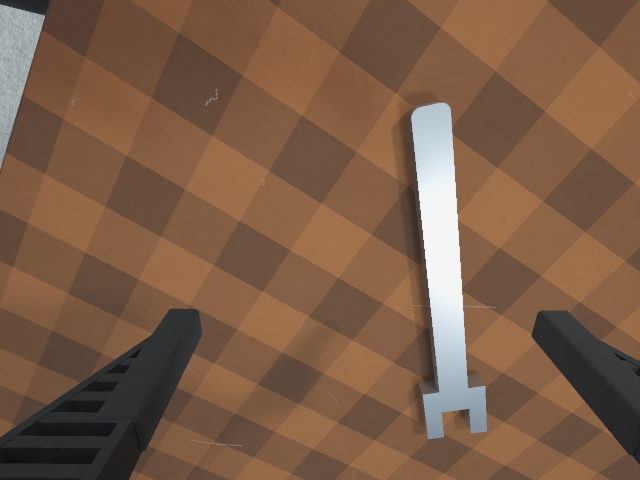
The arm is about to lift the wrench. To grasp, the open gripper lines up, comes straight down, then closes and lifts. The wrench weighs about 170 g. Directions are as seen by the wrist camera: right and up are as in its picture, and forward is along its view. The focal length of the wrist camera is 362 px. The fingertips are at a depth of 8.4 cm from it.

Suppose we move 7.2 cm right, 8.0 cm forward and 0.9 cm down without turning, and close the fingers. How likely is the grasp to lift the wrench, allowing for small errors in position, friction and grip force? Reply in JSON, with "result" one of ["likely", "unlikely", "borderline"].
{"result": "likely"}

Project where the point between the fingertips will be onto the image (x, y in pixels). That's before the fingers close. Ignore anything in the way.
(502, 301)

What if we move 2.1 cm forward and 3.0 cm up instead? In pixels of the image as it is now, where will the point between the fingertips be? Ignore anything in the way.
(357, 202)

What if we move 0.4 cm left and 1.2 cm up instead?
(347, 270)
